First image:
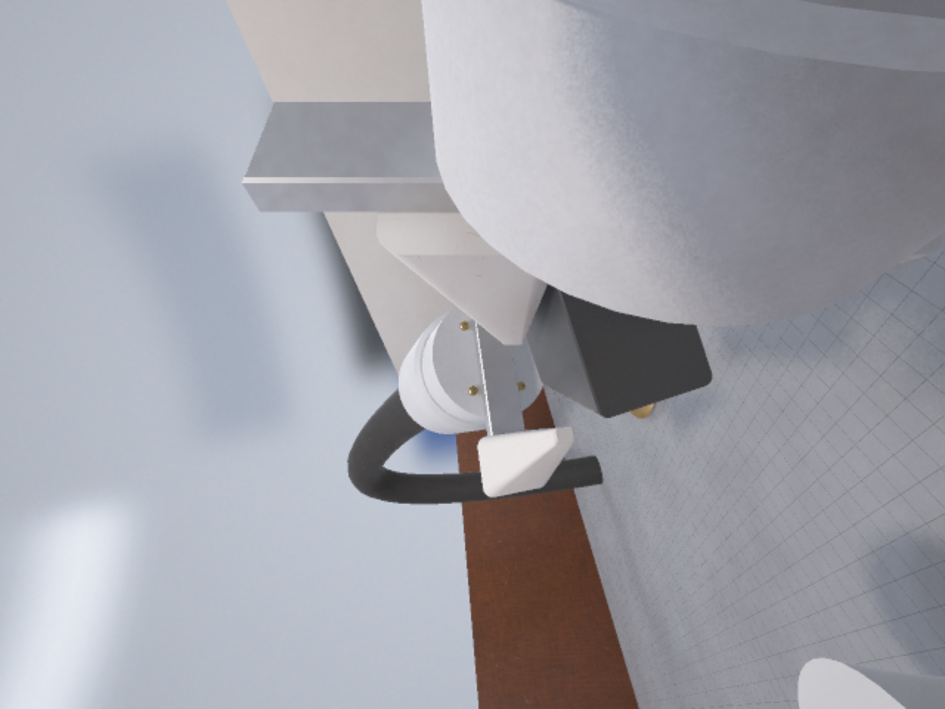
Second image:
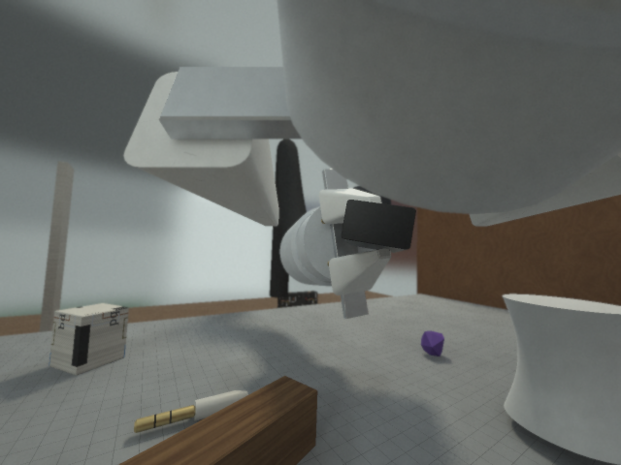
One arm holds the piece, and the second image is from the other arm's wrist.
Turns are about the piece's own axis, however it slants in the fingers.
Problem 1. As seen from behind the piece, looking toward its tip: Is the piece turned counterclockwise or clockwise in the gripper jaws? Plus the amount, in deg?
18.6° counterclockwise
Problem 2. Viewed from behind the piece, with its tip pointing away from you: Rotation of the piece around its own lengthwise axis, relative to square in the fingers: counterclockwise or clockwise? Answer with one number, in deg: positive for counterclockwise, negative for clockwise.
+18.6
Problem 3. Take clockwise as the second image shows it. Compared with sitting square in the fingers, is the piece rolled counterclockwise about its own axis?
no
